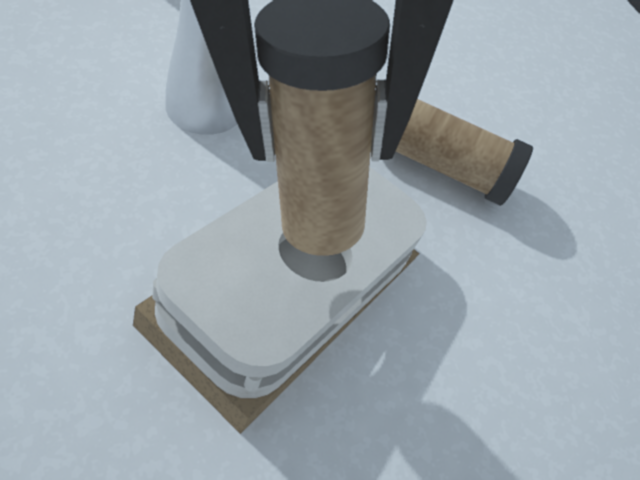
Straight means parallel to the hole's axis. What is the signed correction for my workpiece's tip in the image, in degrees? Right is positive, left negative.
-14.1°

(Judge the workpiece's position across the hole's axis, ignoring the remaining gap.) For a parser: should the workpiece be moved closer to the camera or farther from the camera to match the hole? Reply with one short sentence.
It should be moved farther from the camera.

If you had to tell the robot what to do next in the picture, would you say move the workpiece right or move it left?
I'd say move it right.

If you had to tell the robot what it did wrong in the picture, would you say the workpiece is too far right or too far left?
I'd say it's too far left.

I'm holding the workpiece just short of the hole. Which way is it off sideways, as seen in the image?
Left.

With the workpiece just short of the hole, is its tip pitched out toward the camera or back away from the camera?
Back away from the camera

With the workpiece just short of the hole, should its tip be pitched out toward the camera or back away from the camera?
Out toward the camera
